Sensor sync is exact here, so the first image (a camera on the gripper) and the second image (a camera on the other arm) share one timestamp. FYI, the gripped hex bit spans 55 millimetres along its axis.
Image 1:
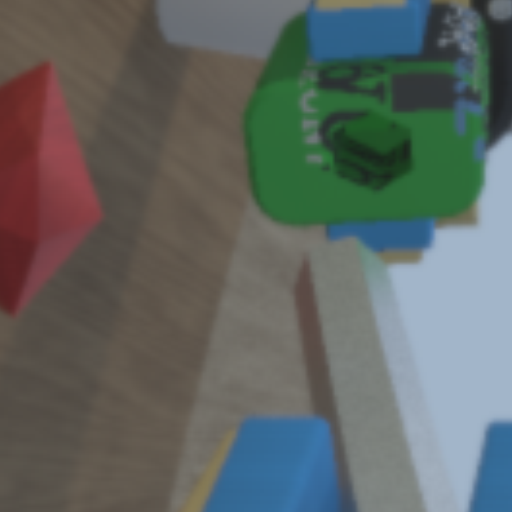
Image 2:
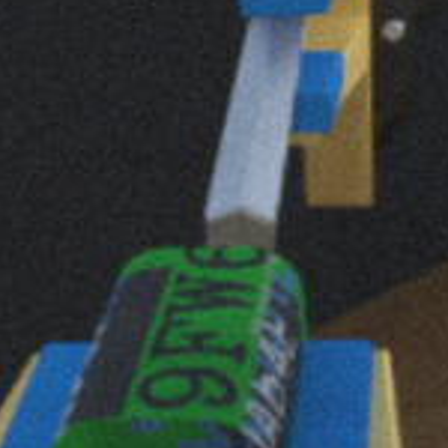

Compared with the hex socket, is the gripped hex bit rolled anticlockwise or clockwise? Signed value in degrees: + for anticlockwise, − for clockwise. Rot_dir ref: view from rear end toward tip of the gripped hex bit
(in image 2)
-23
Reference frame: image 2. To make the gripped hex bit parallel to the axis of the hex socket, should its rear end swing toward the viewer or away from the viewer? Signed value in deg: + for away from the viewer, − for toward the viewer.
11
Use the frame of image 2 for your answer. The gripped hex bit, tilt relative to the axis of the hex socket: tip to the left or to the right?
right
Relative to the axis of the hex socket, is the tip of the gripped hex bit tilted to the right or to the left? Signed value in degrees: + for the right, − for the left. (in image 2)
4
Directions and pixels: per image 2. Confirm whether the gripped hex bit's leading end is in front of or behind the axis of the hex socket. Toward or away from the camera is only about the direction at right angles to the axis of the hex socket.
behind
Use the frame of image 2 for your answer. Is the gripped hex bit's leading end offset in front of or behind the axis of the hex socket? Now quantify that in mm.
behind, 1.7 mm
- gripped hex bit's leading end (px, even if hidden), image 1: [339, 275]
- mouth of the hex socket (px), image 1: [372, 151]
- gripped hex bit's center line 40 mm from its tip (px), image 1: [392, 503]
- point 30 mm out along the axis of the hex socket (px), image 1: [346, 268]
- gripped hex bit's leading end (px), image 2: [238, 236]
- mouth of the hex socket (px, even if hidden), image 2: [221, 351]
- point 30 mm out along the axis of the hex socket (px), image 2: [255, 219]
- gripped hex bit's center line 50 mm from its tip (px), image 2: [275, 38]
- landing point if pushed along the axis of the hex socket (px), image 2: [204, 361]
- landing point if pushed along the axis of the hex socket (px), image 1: [363, 167]
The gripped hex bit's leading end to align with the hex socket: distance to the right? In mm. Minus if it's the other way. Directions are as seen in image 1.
0.6
